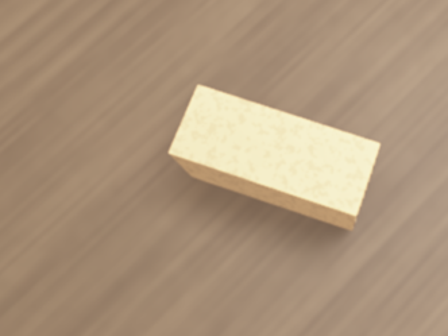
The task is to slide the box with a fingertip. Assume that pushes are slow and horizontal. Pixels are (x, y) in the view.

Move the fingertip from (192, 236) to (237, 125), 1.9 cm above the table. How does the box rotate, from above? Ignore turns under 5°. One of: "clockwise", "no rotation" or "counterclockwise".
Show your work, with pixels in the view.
In the view, it goes mostly up.
The center of mass is at (278, 161). Projected to the push's height, it's at (277, 157).
The push's line passes left of the center of mass.
Pushing up, left of the center of mass, turns it clockwise.
Answer: clockwise
